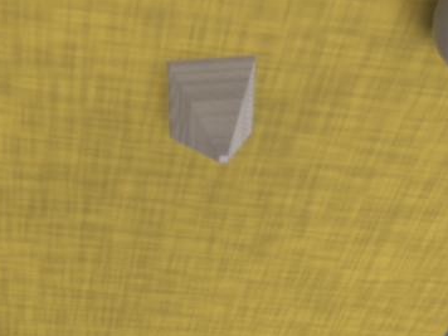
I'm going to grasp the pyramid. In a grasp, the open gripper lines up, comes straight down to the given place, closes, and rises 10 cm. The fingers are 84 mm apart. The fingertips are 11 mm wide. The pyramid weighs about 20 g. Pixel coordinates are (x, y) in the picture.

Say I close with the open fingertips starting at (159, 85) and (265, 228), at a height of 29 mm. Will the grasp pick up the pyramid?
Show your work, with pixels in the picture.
Way in: clear.
The fingers overlap it by 17 mm from their tips.
They meet a corner or a slope.
That's too steep for friction to hold.
Answer: No.
